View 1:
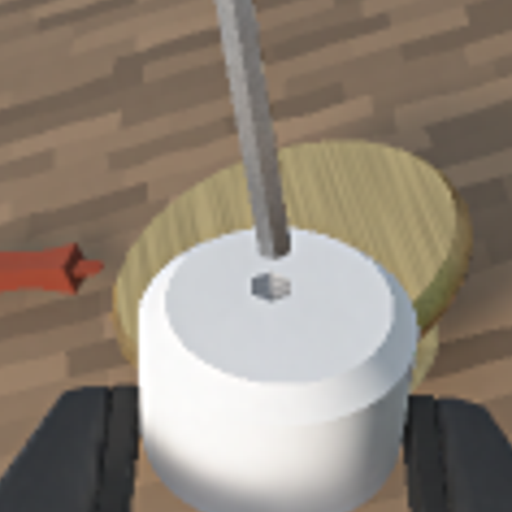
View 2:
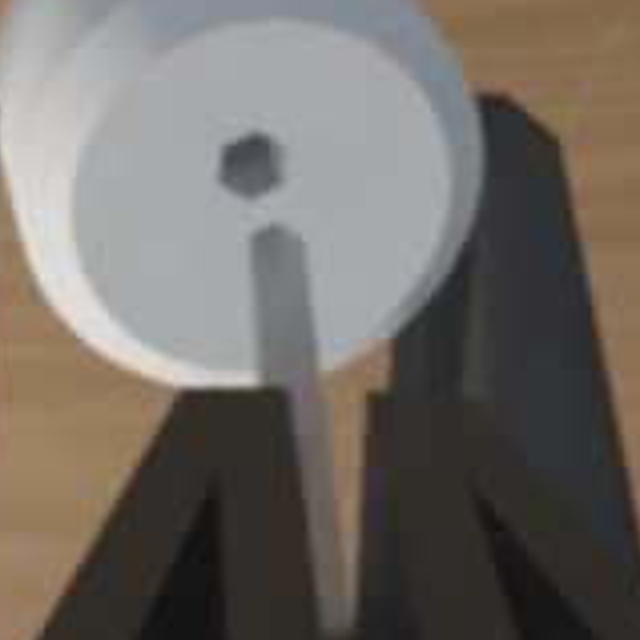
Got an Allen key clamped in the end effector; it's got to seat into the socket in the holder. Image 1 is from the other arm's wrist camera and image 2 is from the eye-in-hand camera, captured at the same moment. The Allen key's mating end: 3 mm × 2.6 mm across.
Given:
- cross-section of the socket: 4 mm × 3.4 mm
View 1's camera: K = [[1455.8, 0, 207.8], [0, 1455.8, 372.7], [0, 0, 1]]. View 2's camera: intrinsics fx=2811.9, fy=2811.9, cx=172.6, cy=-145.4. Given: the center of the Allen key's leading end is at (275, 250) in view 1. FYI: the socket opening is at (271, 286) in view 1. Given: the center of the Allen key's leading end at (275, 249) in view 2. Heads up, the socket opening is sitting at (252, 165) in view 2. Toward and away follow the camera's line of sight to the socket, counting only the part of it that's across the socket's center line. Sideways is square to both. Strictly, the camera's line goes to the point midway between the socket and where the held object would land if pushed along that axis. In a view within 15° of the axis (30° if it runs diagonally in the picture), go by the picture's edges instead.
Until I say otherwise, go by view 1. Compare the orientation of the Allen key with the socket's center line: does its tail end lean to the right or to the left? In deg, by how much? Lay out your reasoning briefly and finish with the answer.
Tip at (275, 250)
20 mm back along its center line: (240, 35)
If it were straight, that would be at (287, 45)
The difference has a component of 47.7 px to the left
At about 13.56 px/mm, that's 47.7 / 13.56 = 3.5 mm
Its tail end leans asin(3.5 / 20) = 10° that way, so its tip points to the right
So: left, 10°

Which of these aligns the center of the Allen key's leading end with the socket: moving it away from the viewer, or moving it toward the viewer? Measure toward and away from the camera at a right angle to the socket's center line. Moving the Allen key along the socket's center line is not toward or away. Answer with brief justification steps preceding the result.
View 1: tip at (275, 250), socket at (271, 286)
View 2: tip at (275, 249), socket at (252, 165)
Let g be the gap along the axis, d the offset away from view 1's camera, and s the offset to the right in view 1
s ≈ 0.2 mm
In view 1 it looks 3.0 mm out along the axis: 0.74 g + 0.68 d = 3.0
In view 2 it looks 4.1 mm out along the axis: 0.46 g - 0.77 d + 0.44 s = 4.1
Solving: g = 5.7 mm, d = -1.8 mm
So: away

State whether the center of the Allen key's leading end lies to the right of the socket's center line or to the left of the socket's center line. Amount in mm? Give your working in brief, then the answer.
Tip at (275, 250), socket at (271, 286)
Gap along the axis ≈ 5.7 mm
Pushed straight in, it lands at (273, 300)
Its miss has a component of 2.8 px to the right
Scale that way ≈ 11.58 px/mm
Offset = 2.8 / 11.58 = 0.2 mm
So: right, 0.2 mm

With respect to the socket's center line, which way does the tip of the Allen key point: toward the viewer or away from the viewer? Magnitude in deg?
toward, 5°
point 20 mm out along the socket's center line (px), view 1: (281, 95)
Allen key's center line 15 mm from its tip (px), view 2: (287, 375)
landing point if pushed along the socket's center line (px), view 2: (252, 198)

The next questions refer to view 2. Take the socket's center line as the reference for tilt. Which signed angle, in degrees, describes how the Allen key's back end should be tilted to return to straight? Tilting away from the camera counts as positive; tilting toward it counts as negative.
+9°

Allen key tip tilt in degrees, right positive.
7

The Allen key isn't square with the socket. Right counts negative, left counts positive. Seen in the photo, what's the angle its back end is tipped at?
7°
